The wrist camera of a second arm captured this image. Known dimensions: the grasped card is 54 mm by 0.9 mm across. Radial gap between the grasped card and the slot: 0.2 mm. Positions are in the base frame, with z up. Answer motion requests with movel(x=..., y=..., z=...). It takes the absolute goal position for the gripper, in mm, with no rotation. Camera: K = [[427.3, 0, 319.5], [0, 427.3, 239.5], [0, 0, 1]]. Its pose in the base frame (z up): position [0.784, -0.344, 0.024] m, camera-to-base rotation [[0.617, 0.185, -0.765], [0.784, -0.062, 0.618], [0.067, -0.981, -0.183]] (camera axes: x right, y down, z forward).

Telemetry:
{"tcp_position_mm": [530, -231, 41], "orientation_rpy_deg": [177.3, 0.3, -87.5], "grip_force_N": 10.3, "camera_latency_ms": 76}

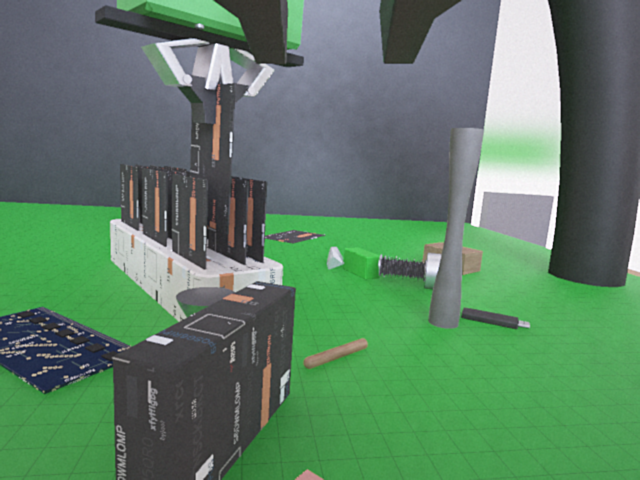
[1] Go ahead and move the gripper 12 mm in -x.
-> movel(x=518, y=-231, z=41)
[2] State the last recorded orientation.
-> [177.3, 0.3, -87.5]
